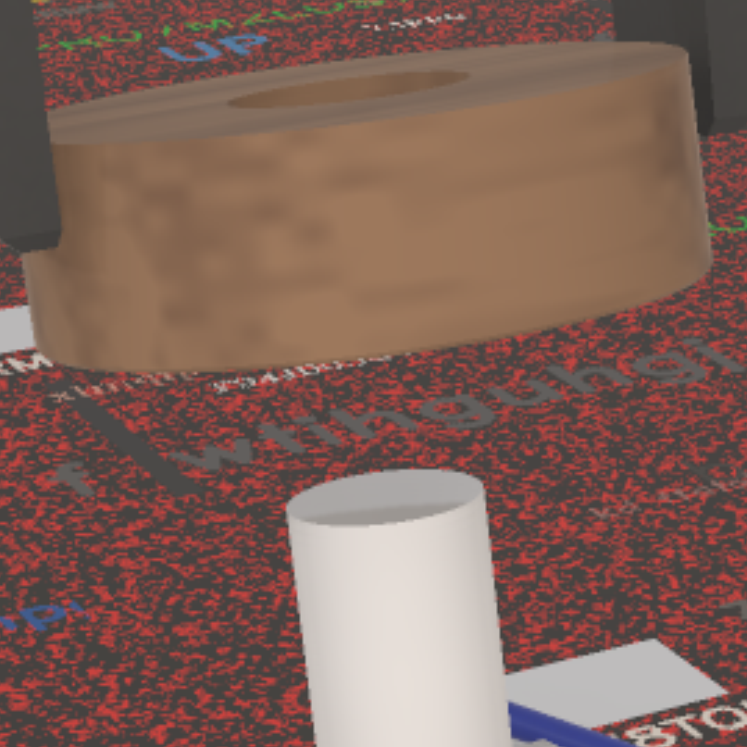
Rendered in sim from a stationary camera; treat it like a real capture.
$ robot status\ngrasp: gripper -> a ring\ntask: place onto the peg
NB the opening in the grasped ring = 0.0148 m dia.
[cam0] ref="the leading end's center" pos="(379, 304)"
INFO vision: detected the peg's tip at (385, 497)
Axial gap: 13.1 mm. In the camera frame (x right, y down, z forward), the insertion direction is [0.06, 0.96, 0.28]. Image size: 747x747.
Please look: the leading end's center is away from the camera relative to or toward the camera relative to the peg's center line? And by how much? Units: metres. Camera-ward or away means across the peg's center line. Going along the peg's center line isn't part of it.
toward, 0.0032 m
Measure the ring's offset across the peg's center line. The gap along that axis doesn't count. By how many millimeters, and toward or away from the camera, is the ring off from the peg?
3.2 mm toward the camera.
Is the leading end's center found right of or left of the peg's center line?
right
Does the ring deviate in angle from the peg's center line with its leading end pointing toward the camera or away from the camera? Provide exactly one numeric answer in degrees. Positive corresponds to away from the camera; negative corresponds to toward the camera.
-4
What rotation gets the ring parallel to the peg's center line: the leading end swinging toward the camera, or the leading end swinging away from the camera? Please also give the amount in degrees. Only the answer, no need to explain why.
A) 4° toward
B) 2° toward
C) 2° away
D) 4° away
D
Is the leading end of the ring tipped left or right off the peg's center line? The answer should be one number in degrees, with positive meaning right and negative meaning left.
1
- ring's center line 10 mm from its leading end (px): (356, 142)
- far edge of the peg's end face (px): (382, 471)
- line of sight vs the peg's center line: 74°
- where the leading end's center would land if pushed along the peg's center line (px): (403, 508)
